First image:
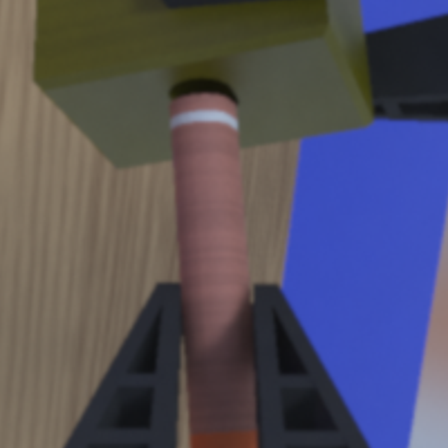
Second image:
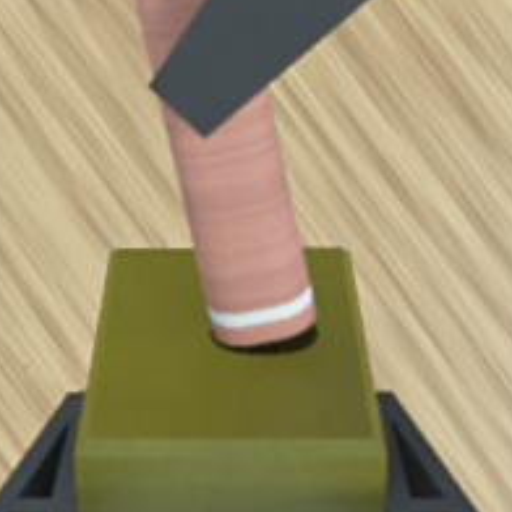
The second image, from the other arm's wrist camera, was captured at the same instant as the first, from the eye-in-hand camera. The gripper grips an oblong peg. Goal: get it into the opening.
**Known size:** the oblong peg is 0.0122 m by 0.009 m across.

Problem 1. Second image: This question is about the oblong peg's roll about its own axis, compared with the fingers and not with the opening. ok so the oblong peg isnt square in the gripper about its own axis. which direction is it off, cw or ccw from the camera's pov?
ccw
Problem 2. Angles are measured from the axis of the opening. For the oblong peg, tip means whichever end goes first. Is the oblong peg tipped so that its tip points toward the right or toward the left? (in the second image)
Its tip points toward the right.
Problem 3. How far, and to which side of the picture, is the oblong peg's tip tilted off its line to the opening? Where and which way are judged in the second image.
12° to the right
